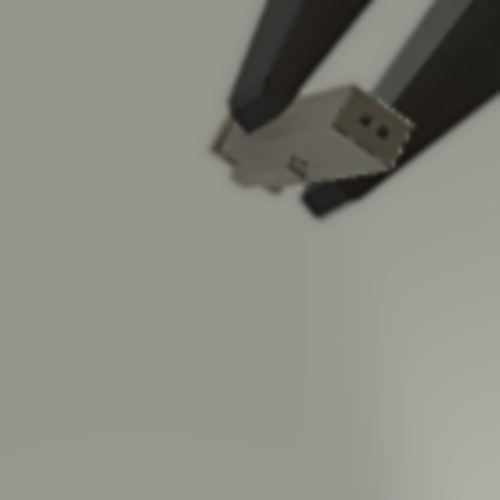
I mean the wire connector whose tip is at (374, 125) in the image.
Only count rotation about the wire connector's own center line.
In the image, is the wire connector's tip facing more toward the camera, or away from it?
toward

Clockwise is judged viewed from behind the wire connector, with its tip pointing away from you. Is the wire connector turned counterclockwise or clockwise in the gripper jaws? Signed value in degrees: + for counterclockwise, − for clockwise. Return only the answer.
-16

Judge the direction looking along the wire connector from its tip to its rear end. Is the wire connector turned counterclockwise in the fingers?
yes

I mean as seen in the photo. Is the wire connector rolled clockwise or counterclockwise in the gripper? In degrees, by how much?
16 deg counterclockwise

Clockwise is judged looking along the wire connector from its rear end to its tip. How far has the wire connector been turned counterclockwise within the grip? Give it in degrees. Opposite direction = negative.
-16
